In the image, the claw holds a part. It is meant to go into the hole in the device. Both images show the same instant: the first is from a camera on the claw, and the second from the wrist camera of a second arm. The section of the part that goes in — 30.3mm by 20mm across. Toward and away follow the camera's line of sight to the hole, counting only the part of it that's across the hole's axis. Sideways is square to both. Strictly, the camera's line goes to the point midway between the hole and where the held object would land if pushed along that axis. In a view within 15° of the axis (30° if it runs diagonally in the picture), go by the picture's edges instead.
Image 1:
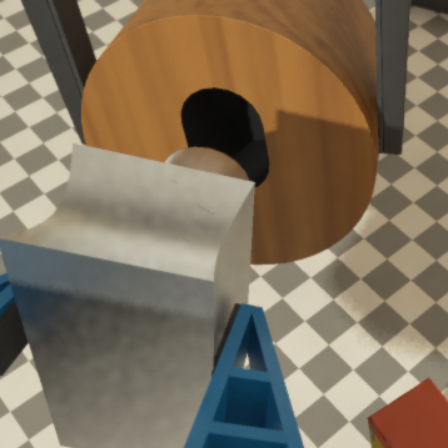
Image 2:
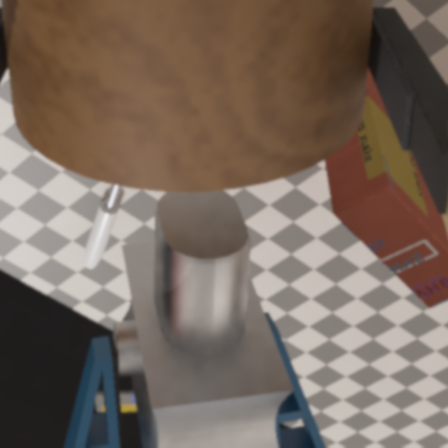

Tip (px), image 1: [209, 201]
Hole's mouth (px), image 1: [226, 142]
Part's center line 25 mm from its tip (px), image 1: [173, 275]
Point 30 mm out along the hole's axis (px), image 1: [195, 215]
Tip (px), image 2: [201, 219]
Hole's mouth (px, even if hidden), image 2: [186, 104]
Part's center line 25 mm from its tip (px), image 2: [198, 306]
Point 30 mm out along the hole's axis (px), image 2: [187, 217]
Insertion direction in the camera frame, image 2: [0.00, -0.91, -0.41]
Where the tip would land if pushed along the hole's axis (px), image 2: [201, 110]
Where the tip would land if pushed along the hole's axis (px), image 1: [237, 133]

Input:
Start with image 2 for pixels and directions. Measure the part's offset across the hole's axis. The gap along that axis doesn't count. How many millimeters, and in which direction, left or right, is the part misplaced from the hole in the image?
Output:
3.3 mm, right

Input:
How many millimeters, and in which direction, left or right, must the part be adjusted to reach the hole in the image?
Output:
3.3 mm, left

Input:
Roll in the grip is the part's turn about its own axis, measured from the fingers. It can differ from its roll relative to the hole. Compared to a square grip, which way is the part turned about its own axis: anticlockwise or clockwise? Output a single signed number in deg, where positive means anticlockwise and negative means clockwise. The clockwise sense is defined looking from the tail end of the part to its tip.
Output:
0

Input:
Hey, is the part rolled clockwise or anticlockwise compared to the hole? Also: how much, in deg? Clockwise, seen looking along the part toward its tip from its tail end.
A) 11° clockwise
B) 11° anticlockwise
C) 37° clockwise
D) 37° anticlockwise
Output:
A

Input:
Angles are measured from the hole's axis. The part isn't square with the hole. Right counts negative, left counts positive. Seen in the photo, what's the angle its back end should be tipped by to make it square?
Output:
-2°

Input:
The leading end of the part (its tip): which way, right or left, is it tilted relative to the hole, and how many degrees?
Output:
Right, 2°

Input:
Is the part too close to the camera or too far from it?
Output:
Too close

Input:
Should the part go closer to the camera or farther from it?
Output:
Farther

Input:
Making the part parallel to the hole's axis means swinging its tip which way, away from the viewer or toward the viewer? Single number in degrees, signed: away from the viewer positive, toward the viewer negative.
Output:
-1
